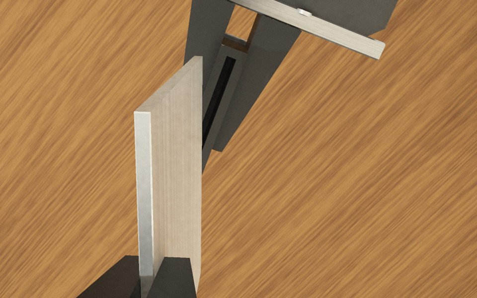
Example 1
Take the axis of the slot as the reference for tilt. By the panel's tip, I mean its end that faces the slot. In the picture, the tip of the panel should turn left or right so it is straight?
left
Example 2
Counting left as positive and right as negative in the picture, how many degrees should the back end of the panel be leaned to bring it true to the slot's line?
-2°
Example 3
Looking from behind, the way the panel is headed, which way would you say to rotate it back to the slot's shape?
Clockwise.
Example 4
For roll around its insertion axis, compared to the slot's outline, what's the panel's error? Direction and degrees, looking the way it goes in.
Counterclockwise 19°
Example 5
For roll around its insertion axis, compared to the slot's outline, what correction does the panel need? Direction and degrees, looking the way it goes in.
Clockwise 19°
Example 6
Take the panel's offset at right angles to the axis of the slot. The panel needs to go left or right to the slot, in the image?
Left
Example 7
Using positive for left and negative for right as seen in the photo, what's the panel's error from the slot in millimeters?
-2.0 mm
